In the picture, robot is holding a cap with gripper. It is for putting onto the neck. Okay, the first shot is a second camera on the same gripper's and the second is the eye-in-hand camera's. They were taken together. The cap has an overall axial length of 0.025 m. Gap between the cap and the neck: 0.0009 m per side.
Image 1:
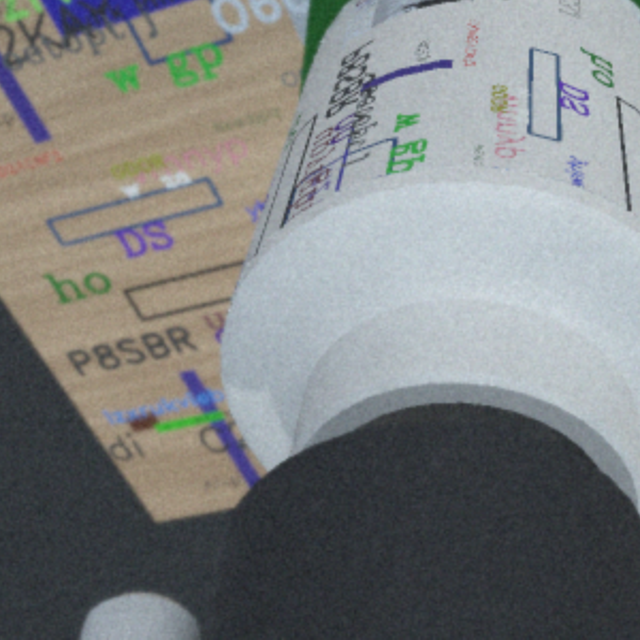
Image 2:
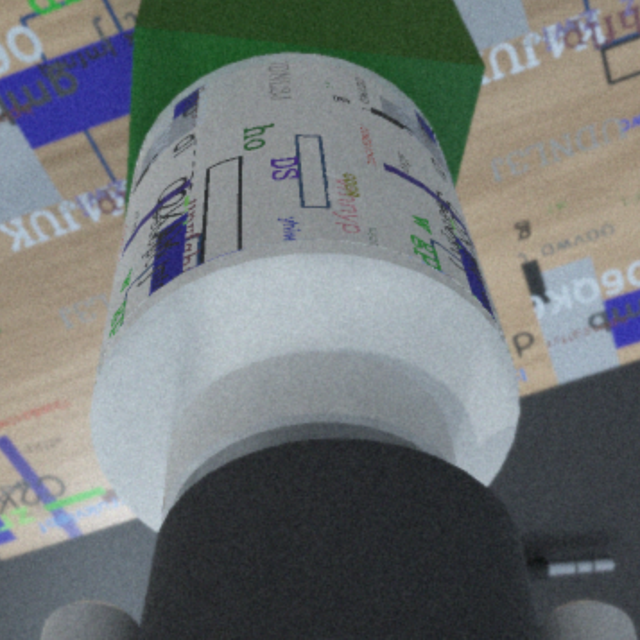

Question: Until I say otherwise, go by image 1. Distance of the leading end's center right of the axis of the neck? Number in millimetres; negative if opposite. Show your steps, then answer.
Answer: Leading end at (435, 572), neck at (462, 510)
Gap along the axis ≈ 7.2 mm
Pushed straight on, it lands at (440, 516)
Its miss has a component of 21.6 px left
Scale that way ≈ 9.18 px/mm
Offset = 21.6 / 9.18 = 2.4 mm
Answer: -2.4

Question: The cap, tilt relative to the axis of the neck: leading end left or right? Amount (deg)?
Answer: Left, 4 degrees

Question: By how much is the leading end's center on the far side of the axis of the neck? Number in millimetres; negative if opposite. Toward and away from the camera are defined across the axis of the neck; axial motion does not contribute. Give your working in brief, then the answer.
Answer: Image 1: leading end at (435, 572), neck at (462, 510)
Image 2: leading end at (338, 568), neck at (315, 529)
Let g be the gap along the axis, d the offset away from image 1's camera, and s the offset to the right in image 1
s ≈ -2.4 mm
In image 1 it looks 6.4 mm out along the axis: 0.77 g + 0.64 d + 0.01 s = 6.4
In image 2 it looks 4.8 mm out along the axis: 0.77 g - 0.64 d - 0.05 s = 4.8
Solving: g = 7.2 mm, d = 1.4 mm
Answer: +1.4

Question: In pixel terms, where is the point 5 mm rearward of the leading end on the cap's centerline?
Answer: (435, 614)

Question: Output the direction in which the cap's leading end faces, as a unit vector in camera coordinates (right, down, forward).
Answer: [0.00, -0.53, 0.84]

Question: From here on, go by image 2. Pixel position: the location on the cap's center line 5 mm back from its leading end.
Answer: (338, 604)

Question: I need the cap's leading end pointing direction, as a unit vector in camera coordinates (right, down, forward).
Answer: [0.00, -0.53, 0.84]

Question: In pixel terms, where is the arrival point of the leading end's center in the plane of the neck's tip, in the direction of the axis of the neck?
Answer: (334, 521)
